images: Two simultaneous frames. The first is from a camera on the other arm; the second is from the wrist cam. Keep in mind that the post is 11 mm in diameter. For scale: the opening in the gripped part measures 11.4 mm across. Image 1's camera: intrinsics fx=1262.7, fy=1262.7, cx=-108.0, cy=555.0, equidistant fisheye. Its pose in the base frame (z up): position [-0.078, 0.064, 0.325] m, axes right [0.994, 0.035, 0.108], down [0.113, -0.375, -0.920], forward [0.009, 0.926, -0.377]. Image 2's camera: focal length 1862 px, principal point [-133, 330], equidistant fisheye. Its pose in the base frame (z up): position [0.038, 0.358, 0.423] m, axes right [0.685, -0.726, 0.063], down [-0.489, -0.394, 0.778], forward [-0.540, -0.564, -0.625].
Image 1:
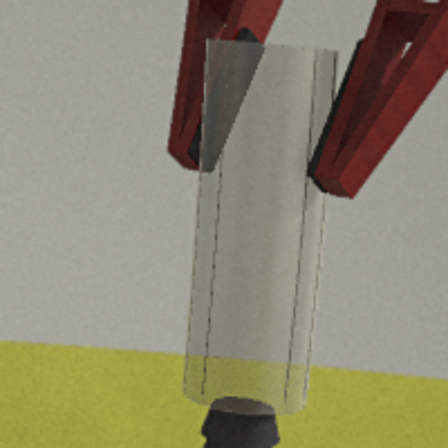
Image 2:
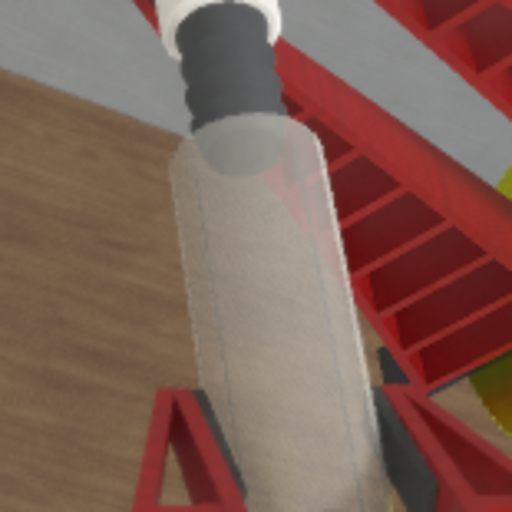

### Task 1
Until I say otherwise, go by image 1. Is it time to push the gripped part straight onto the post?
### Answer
Yes. It's lined up and straight, so push it straight on.
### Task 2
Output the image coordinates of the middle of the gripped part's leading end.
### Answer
[243, 397]
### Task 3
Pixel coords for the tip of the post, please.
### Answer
[243, 406]
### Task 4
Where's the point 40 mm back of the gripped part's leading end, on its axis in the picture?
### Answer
[269, 97]
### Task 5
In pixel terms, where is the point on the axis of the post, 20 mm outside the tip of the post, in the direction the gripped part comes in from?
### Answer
[257, 259]
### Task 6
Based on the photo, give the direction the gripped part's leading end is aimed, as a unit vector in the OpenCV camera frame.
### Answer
[-0.01, 0.91, 0.41]
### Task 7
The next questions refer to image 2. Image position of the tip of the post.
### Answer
[244, 152]
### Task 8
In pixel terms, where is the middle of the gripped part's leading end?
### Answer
[245, 161]
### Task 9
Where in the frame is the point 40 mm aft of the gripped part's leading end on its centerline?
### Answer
[301, 487]
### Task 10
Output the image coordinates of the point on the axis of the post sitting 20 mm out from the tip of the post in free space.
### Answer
[272, 305]
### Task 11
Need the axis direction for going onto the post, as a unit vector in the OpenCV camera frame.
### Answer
[-0.02, -0.83, 0.55]
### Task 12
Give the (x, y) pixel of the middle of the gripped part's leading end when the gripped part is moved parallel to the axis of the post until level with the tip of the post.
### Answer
[244, 152]
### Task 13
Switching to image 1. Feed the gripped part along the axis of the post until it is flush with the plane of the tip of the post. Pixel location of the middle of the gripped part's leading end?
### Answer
[242, 406]
